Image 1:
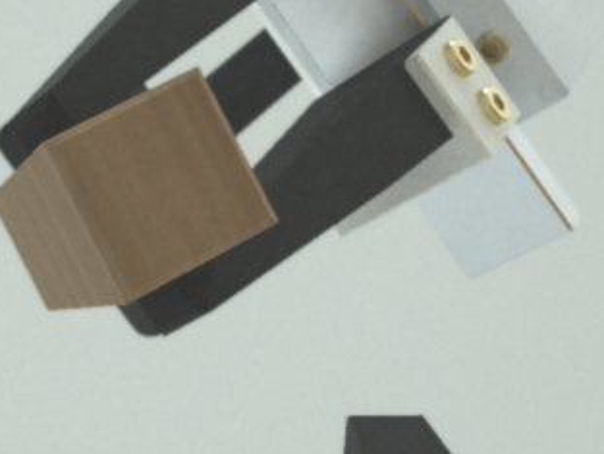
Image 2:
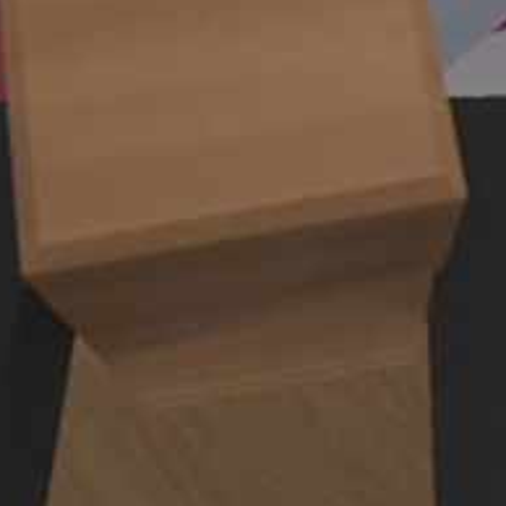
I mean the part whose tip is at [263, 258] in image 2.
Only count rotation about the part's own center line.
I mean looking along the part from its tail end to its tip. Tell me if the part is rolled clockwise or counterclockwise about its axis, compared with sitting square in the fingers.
counterclockwise
